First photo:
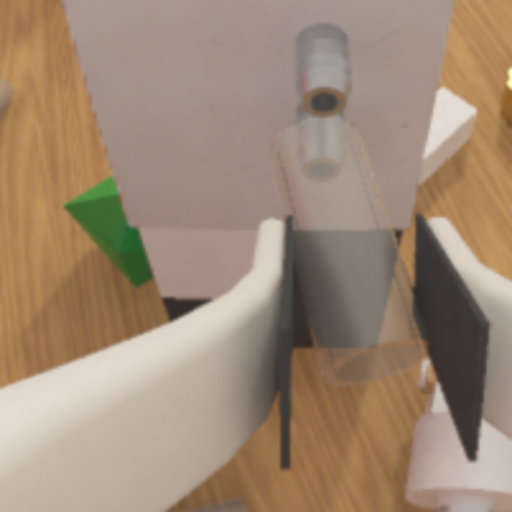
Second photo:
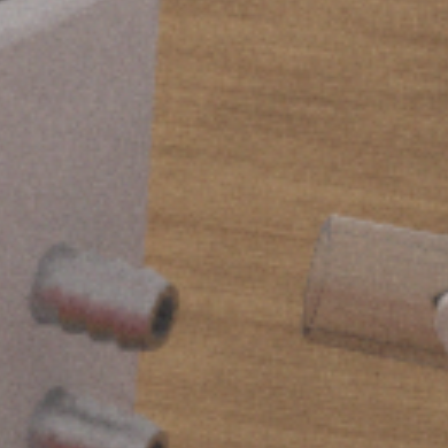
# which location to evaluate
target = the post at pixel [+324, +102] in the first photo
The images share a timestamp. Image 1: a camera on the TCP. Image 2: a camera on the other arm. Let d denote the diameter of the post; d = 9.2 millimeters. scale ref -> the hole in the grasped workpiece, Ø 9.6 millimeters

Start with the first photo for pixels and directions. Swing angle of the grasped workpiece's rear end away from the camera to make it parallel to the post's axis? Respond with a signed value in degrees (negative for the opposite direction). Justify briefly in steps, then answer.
If it were straight, the grasped workpiece would be seen about 52° from end-on
It's seen about 54° from end-on
Its rear end leans 54 - 52 = 2° away from the camera, so its leading end points towards the camera
=> -2
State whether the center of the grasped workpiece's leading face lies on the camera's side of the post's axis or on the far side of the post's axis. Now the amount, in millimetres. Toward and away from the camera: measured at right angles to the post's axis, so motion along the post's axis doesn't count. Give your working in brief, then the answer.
The first photo: leading end at [314, 147], post at [324, 102]
The second photo: leading end at [316, 278], post at [162, 318]
Let g be the gap along the axis, d the offset away from the first photo's camera, and s the offset to the right in the first photo
s ≈ -1.6 mm
In the first photo it looks 5.8 mm out along the axis: 0.75 g + 0.66 d + 0.01 s = 5.8
In the second photo it looks -7.9 mm across the axis (down is positive): 0.84 d - 0.54 s = -7.9
Solving: g = 16.9 mm, d = -10.4 mm
=> camera's side, 10.4 mm
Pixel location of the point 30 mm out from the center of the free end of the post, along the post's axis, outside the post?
[328, 271]
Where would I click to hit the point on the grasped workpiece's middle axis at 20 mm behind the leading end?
[353, 279]
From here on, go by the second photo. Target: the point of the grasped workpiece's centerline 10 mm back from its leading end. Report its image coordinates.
[419, 298]
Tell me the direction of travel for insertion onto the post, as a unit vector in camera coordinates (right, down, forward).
[-0.87, -0.30, 0.39]
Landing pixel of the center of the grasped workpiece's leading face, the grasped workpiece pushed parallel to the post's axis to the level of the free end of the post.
[160, 233]
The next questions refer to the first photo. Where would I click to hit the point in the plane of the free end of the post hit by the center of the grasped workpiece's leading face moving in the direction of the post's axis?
[312, 55]
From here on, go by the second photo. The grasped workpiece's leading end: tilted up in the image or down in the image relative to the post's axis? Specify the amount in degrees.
down, 5°
